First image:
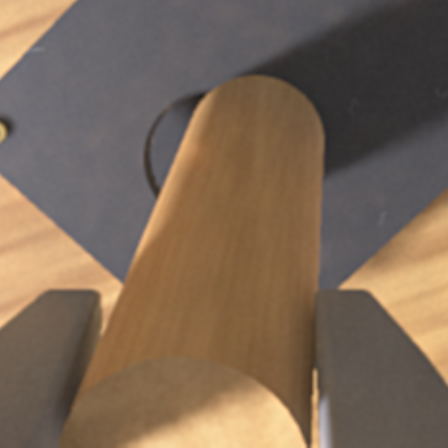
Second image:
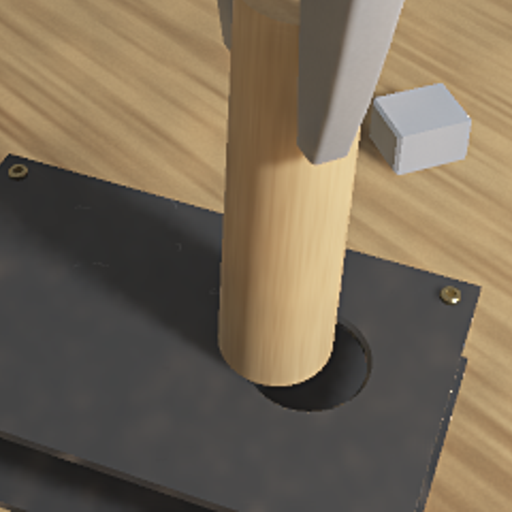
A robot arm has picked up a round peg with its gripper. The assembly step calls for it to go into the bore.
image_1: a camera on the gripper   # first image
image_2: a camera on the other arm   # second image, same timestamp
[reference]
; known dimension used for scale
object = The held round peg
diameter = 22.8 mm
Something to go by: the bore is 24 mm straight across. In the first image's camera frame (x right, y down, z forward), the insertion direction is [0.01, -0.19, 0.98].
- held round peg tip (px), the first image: (256, 140)
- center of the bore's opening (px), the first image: (219, 160)
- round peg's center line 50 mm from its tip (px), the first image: (225, 278)
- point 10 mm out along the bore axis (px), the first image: (214, 182)
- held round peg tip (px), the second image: (275, 337)
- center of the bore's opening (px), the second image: (306, 357)
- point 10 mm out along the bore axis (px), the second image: (309, 322)
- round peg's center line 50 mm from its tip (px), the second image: (291, 153)
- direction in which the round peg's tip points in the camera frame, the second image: [-0.07, 0.80, 0.59]
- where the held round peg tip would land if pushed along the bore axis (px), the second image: (275, 339)
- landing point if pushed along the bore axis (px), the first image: (256, 139)

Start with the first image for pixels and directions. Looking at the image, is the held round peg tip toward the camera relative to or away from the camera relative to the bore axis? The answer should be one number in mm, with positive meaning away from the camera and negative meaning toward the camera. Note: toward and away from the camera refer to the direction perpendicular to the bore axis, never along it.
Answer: -5

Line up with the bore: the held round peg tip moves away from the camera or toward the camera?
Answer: away

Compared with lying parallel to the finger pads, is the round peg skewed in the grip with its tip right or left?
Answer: right

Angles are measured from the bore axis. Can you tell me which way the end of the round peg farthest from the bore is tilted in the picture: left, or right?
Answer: Left

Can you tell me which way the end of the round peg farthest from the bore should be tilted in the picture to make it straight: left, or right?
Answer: Right

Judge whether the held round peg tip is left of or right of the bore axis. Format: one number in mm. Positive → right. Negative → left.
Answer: 6

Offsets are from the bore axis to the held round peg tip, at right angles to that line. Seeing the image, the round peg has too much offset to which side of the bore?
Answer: The right
